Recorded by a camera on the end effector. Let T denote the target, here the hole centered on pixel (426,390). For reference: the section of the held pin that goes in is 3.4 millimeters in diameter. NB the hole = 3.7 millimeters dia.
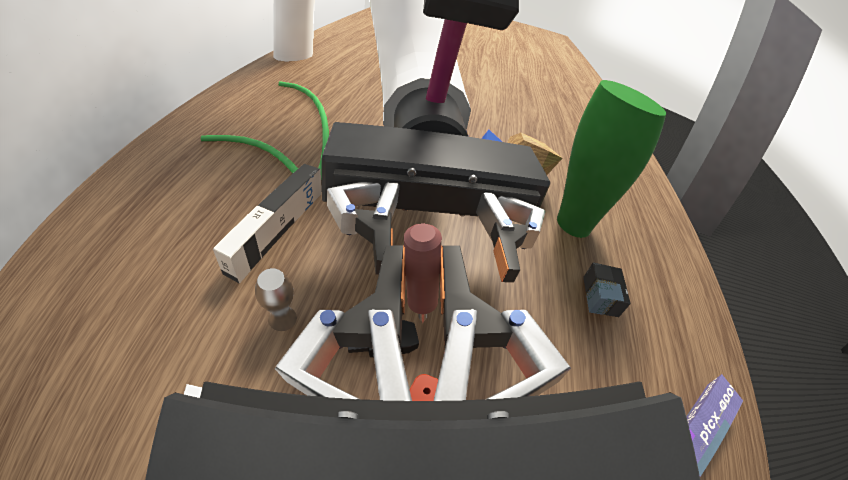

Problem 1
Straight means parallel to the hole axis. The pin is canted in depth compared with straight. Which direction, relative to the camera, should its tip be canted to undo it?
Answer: Toward the camera

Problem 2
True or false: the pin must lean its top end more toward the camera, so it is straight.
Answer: False

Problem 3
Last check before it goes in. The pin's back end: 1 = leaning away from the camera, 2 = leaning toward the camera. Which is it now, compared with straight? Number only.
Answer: 2

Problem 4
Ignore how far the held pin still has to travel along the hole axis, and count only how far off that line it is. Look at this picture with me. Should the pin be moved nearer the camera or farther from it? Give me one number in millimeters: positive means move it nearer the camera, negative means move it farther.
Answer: +13 mm

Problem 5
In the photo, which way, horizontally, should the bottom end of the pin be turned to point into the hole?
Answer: Left

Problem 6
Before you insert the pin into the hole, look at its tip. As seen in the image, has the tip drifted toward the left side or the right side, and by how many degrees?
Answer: The right side, 7 degrees

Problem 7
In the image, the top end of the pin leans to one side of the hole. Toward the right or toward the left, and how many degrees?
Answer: Toward the left, 7°

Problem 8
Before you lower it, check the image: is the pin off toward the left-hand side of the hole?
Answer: Yes

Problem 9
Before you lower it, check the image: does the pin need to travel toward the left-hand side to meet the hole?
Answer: No

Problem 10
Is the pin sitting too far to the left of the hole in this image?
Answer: Yes
